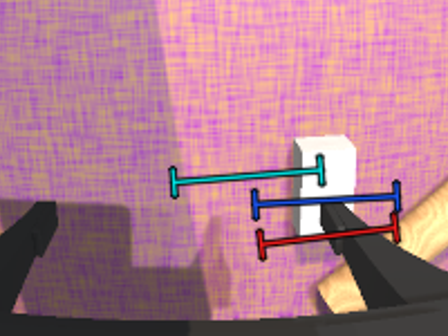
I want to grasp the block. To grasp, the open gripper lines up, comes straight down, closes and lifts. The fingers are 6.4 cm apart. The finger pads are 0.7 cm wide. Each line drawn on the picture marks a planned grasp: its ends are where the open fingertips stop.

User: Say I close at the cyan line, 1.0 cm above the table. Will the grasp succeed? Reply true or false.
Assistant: false
